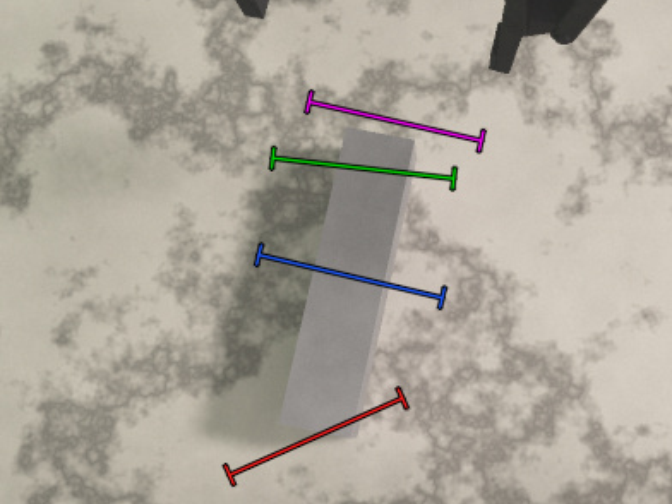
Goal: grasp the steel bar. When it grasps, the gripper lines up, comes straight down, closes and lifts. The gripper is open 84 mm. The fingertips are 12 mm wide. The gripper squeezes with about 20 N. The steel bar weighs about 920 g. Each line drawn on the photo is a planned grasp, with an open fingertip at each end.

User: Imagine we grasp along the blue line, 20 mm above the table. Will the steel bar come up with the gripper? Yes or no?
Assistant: Yes
